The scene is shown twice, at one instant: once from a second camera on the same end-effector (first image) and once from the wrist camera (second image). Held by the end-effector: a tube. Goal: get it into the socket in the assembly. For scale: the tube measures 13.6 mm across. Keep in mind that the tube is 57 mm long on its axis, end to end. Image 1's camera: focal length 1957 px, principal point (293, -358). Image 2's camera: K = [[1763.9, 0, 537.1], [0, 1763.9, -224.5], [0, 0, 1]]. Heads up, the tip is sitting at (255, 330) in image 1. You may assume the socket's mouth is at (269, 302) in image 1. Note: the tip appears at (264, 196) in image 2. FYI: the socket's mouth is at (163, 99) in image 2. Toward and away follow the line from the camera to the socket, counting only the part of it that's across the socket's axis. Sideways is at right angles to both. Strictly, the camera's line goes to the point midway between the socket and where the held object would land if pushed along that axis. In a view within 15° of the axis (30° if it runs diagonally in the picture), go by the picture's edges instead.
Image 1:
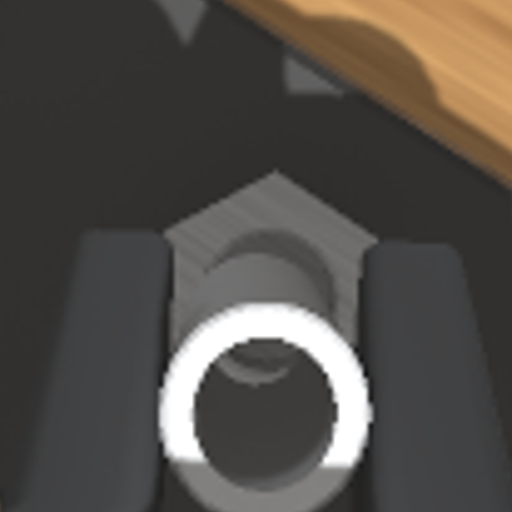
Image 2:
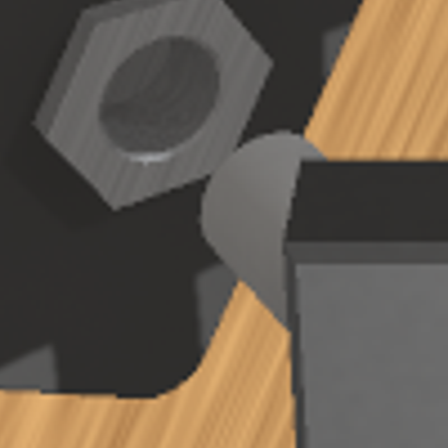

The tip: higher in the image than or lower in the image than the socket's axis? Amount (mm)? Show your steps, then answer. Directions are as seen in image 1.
Tip at (255, 330), socket at (269, 302)
Gap along the axis ≈ 24.6 mm
Pushed straight in, it lands at (253, 308)
Its miss has a component of 5.5 px down in the image
Scale that way ≈ 10.04 px/mm
Offset = 5.5 / 10.04 = 0.5 mm
Answer: Lower, 0.5 mm
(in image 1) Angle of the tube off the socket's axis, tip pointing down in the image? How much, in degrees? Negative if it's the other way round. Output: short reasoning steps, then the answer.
Tip at (255, 330)
50 mm back along its center line: (263, 399)
If it were straight, that would be at (263, 399)
The difference has a component of 0.0 px down in the image
At about 15.68 px/mm, that's 0.0 / 15.68 = 0.0 mm
Its tail end leans asin(0.0 / 50) = 0° that way
Answer: 0
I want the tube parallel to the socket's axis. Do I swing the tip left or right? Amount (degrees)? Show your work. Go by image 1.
Tip at (255, 330)
50 mm back along its center line: (263, 399)
If it were straight, that would be at (263, 399)
The difference has a component of 0.0 px right
At about 14.73 px/mm, that's 0.0 / 14.73 = 0.0 mm
Its tail end leans asin(0.0 / 50) = 0° that way
Answer: 0 deg
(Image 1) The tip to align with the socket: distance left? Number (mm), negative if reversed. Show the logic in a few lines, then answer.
Tip at (255, 330), socket at (269, 302)
Gap along the axis ≈ 24.6 mm
Pushed straight in, it lands at (253, 308)
Its miss has a component of 16.4 px left
Scale that way ≈ 9.54 px/mm
Offset = 16.4 / 9.54 = 1.7 mm
Answer: -1.7
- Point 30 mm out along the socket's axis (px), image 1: (275, 329)
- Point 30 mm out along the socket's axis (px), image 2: (297, 235)
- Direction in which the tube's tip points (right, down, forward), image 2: [-0.59, -0.30, 0.75]
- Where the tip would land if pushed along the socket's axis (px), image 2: (157, 87)
